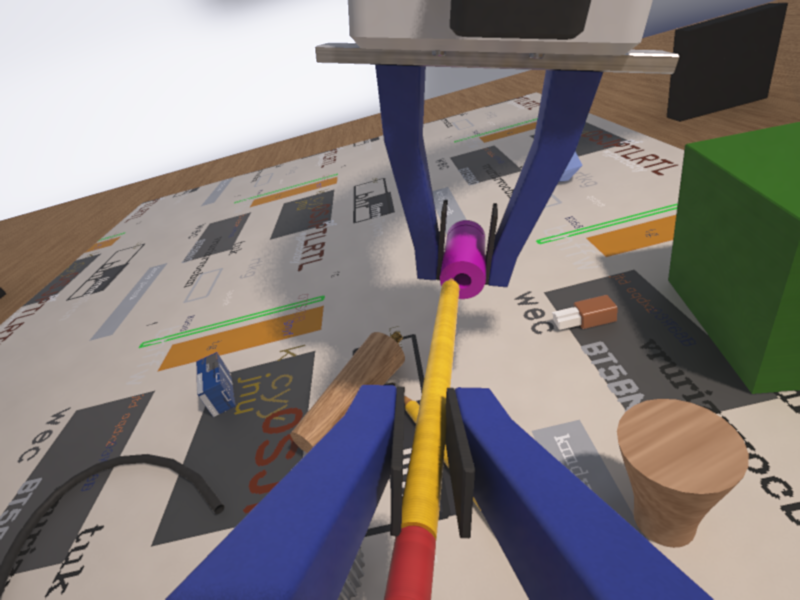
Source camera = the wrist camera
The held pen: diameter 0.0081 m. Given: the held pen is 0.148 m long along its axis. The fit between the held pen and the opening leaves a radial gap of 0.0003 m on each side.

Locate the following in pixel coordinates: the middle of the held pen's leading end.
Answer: [451, 278]
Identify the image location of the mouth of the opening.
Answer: [462, 280]
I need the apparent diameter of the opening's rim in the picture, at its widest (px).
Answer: 18 px
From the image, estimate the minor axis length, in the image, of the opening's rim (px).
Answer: 15 px
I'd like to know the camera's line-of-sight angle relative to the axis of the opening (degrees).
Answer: 33°
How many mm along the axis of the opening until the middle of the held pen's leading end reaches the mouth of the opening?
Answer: 0.2 mm
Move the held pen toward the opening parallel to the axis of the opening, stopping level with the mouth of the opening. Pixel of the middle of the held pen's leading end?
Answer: [451, 278]
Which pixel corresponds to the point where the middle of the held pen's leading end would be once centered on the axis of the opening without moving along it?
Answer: [462, 281]
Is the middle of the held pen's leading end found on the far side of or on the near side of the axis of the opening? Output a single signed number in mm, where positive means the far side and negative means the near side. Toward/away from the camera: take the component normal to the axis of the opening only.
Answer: -0.8
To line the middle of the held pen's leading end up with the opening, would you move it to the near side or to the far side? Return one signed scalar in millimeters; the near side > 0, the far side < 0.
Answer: -0.8
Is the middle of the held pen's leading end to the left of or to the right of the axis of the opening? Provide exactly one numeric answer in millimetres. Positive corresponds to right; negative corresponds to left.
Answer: -5.1
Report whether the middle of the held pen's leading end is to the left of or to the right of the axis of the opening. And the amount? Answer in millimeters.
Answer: Left, 5.1 mm
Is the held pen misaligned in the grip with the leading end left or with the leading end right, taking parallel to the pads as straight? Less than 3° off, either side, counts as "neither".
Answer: Right
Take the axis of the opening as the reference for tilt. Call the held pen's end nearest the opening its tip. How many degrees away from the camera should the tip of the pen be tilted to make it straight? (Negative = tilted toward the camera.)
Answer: -10°
